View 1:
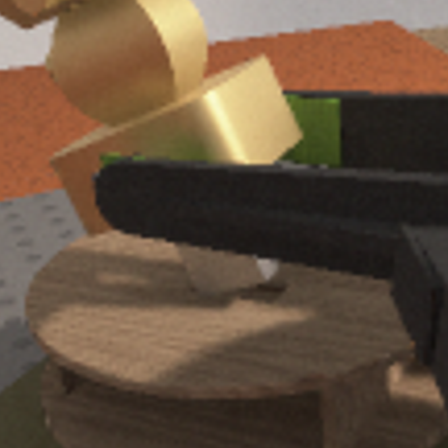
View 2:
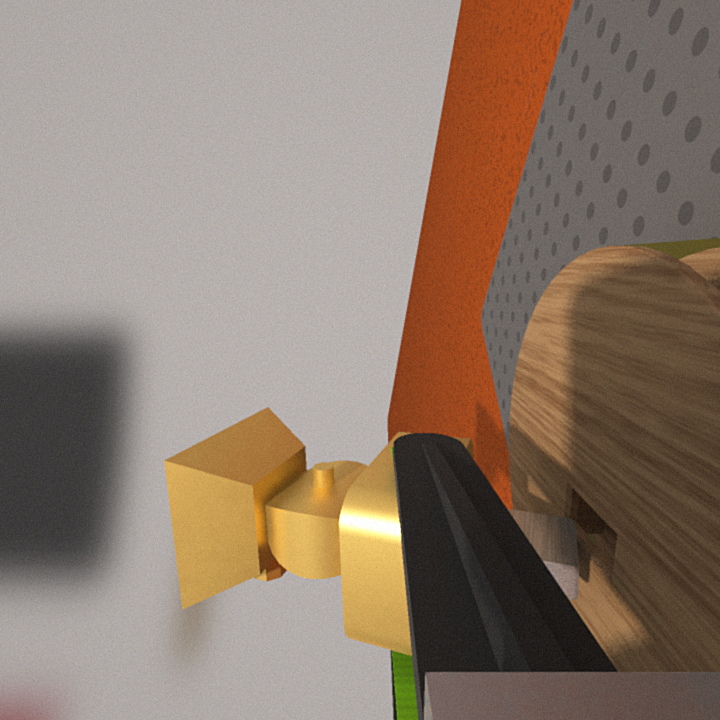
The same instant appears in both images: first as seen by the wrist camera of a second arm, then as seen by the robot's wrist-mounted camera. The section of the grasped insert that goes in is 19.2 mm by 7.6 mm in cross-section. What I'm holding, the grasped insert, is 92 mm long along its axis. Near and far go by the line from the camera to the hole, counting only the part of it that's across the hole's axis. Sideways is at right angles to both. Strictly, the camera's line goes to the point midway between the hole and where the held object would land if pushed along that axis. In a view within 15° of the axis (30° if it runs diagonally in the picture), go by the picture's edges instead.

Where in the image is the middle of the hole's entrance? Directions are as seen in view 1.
(237, 286)

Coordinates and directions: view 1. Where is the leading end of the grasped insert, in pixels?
(240, 283)

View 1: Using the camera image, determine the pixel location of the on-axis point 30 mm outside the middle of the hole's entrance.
(226, 169)

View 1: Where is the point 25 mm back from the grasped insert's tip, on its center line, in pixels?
(194, 188)

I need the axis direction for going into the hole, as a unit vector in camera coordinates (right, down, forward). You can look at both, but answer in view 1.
[0.12, 0.92, 0.37]

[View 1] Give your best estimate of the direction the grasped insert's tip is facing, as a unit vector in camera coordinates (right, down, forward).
[0.44, 0.88, 0.17]

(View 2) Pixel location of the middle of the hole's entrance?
(587, 528)

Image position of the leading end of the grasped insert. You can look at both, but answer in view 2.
(576, 556)

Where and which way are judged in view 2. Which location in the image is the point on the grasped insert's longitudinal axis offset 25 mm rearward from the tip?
(461, 536)

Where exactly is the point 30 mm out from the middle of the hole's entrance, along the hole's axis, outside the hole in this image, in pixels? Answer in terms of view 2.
(453, 528)

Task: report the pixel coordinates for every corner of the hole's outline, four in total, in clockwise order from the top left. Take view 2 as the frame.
(568, 487), (614, 536), (609, 577), (565, 522)

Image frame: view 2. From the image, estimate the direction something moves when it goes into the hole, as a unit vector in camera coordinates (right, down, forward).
[1.00, 0.00, 0.00]

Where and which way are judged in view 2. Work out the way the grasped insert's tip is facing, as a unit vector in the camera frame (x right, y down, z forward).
[0.93, 0.04, -0.37]

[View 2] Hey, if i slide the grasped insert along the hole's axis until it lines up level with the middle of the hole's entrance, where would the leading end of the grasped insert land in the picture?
(592, 556)

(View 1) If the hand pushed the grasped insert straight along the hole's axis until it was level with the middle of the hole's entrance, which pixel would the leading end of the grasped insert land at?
(241, 297)

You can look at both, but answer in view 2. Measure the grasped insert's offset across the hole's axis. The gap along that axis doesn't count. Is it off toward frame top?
No

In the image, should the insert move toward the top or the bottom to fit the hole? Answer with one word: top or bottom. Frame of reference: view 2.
top

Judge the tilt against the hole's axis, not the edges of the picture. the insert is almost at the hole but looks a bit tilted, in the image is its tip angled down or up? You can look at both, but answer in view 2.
its tip is angled down.

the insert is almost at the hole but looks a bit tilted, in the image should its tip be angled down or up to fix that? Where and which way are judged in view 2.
its tip should be angled up.

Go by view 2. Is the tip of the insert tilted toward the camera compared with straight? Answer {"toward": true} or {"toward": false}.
{"toward": true}

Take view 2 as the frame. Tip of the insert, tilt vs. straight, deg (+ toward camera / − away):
19.5°

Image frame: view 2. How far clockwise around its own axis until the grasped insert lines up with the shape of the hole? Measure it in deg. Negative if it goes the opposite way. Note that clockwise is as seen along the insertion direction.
0.0

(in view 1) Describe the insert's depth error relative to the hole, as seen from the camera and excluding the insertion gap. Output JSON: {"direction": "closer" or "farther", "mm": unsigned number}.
{"direction": "closer", "mm": 5.8}

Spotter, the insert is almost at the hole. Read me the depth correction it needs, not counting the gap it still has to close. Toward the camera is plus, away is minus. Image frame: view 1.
-5.8 mm
